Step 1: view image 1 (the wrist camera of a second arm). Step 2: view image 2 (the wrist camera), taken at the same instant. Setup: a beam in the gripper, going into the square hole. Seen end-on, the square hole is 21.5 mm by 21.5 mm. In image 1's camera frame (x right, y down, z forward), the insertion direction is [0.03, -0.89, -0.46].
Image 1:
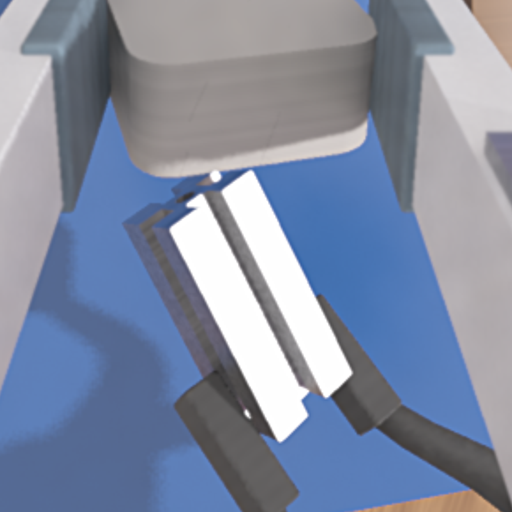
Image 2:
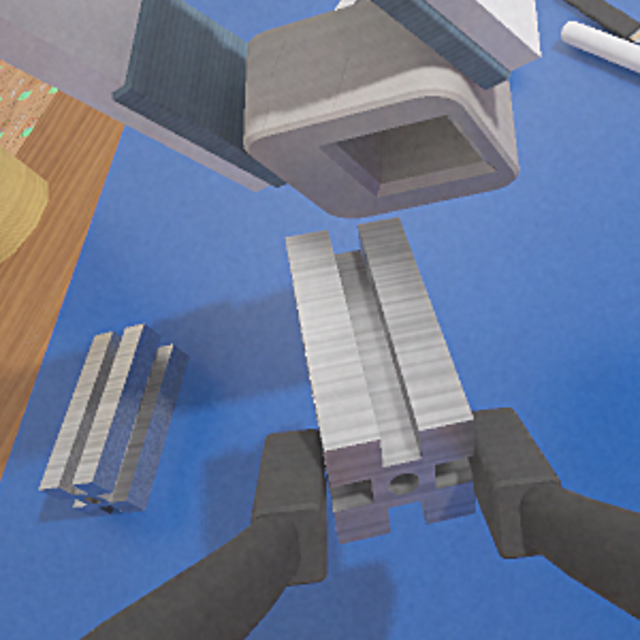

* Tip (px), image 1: (185, 197)
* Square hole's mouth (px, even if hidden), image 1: (252, 100)
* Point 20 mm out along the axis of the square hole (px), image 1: (248, 187)
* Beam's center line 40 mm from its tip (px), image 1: (273, 370)
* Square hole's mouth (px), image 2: (410, 159)
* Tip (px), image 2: (347, 271)
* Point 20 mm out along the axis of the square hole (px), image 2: (415, 262)
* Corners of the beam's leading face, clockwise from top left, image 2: (285, 237), (399, 216), (405, 302), (299, 323)
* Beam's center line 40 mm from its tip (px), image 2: (395, 449)
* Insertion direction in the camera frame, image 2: [-0.04, -0.89, 0.46]
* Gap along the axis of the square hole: 19.5 mm
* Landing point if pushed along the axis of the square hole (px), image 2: (346, 172)
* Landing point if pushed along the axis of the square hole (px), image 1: (186, 110)
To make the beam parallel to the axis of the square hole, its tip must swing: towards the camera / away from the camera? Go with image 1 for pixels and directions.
Towards
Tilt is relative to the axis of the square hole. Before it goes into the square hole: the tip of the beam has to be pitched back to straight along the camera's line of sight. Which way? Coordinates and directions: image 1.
Toward the lens
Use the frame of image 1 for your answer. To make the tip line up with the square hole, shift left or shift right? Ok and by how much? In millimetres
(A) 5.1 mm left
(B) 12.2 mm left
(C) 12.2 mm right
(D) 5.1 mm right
C
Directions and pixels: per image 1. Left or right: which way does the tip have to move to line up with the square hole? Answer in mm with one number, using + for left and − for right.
-12.2
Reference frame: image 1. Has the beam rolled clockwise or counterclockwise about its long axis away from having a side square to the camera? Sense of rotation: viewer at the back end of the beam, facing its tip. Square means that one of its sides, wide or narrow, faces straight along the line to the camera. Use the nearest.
Clockwise
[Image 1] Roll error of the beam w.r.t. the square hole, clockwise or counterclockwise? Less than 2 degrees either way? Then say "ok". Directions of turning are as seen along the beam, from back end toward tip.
Clockwise
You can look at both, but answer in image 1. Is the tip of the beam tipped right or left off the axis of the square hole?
Left
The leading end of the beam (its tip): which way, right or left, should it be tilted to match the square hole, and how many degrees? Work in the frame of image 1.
Right, 27°
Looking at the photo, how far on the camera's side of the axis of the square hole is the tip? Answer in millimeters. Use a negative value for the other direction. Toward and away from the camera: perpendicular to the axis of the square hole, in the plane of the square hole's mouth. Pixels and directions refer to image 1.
4.2
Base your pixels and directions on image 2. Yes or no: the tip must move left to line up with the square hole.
No
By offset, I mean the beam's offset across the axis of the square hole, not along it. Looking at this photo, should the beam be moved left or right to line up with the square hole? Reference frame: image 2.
It should be moved right.
